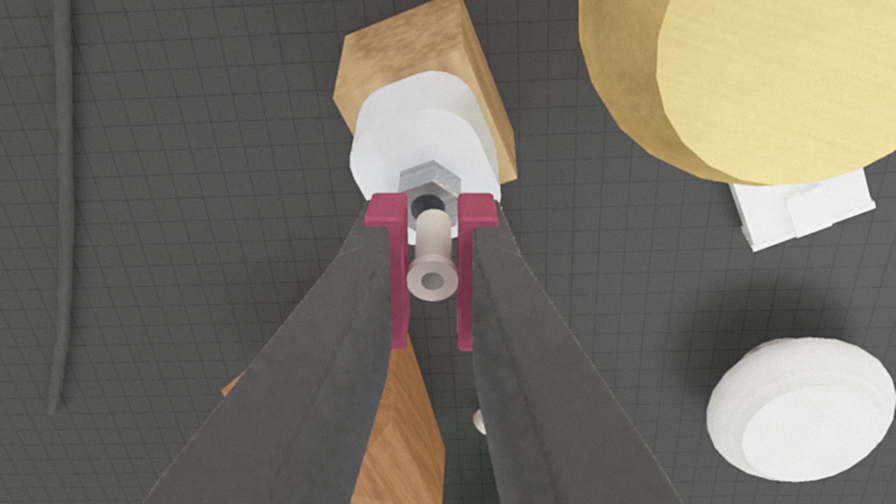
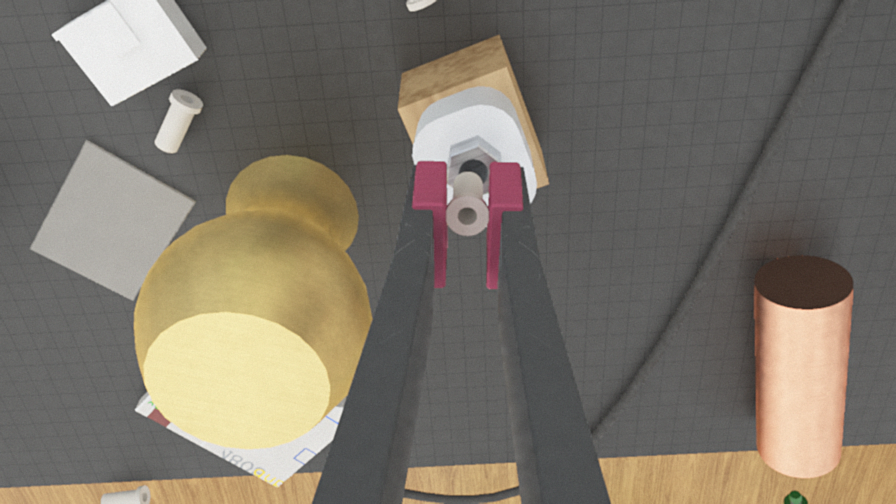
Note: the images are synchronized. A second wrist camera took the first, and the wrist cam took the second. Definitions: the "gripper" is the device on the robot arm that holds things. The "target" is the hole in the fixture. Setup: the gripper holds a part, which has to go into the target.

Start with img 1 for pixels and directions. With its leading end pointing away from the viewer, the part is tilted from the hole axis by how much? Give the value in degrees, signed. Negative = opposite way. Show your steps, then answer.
Leading end at (433, 223)
10 mm back along its center line: (433, 253)
If it were straight, that would be at (433, 253)
The difference has a component of 0.0 px away from the viewer
At about 3.94 px/mm, that's 0.0 / 3.94 = 0.0 mm
Its tail end leans asin(0.0 / 10) = 0° that way
So: 0
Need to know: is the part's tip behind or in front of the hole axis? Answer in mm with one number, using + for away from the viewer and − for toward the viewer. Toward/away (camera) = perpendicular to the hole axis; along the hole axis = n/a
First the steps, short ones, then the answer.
Img 1: leading end at (433, 223), hole at (428, 209)
Img 2: leading end at (467, 185), hole at (473, 173)
Let g be the gap along the axis, d the offset away from img 1's camera, and s the offset to the right in img 1
s ≈ 1.4 mm
In img 1 it looks 3.0 mm out along the axis: 0.57 g + 0.82 d - 0.01 s = 3.0
In img 2 it looks 3.1 mm out along the axis: 0.36 g - 0.93 d - 0.05 s = 3.1
Solving: g = 6.5 mm, d = -0.9 mm
So: -0.9
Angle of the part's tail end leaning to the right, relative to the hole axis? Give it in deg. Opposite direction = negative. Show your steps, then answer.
Leading end at (433, 223)
10 mm back along its center line: (433, 253)
If it were straight, that would be at (433, 253)
The difference has a component of 0.0 px to the right
At about 5.01 px/mm, that's 0.0 / 5.01 = 0.0 mm
Its tail end leans asin(0.0 / 10) = 0° that way
So: 0
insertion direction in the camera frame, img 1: [0.00, -0.61, 0.79]
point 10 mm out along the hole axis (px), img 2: (473, 187)
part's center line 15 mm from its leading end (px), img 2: (467, 209)
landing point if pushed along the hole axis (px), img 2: (468, 176)
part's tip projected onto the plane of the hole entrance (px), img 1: (434, 206)
